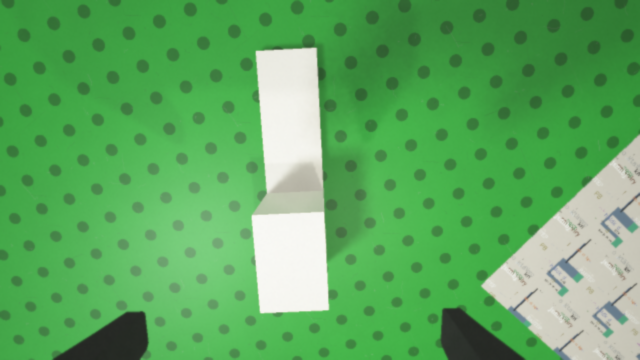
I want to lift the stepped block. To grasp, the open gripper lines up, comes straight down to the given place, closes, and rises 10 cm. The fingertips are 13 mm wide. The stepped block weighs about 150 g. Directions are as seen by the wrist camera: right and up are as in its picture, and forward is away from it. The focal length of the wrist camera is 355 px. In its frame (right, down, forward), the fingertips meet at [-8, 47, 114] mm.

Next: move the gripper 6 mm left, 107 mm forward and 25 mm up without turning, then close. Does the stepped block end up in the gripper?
Yes

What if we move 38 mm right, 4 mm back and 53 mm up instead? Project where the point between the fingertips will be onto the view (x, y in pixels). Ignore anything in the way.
[415, 161]

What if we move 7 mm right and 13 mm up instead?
[316, 286]

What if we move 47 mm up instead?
[293, 180]
